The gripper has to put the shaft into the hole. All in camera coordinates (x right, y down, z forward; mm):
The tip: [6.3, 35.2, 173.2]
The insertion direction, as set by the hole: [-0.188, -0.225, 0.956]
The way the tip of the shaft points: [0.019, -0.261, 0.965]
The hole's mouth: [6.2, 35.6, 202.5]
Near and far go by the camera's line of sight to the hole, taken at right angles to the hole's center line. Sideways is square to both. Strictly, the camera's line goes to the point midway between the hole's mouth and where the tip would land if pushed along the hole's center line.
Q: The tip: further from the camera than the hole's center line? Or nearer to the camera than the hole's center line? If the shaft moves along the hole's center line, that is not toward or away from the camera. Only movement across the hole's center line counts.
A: Nearer
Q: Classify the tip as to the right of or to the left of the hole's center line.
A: Left
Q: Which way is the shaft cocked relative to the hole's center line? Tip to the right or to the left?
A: Right
